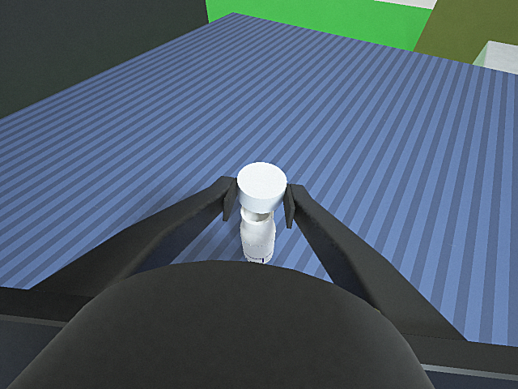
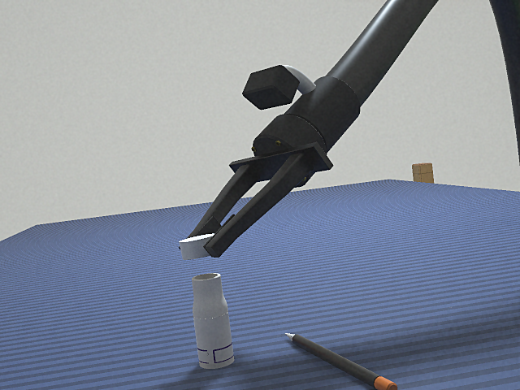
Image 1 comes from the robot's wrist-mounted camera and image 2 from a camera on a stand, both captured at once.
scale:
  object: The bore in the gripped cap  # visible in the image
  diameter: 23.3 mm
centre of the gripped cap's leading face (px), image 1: (260, 194)
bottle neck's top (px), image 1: (257, 210)
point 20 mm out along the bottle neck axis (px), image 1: (256, 191)
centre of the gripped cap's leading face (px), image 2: (200, 255)
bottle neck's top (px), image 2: (206, 276)
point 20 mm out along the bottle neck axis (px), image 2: (202, 249)
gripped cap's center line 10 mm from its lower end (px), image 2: (198, 242)
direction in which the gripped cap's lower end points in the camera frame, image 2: [0.20, 0.98, 0.03]
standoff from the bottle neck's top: 15.8 mm
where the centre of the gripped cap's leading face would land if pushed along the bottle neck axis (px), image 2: (203, 276)
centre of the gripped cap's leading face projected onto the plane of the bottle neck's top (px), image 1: (260, 209)
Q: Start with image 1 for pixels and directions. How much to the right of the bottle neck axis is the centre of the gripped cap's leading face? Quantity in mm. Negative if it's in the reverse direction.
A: 2.2
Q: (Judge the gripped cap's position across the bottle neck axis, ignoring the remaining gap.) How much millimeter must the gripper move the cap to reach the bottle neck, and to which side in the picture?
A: 2.2 mm to the left
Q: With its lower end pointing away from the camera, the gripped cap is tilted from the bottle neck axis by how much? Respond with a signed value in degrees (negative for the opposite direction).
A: -2
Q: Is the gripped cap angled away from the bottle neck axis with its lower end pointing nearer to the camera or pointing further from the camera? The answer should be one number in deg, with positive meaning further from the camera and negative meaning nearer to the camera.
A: -2
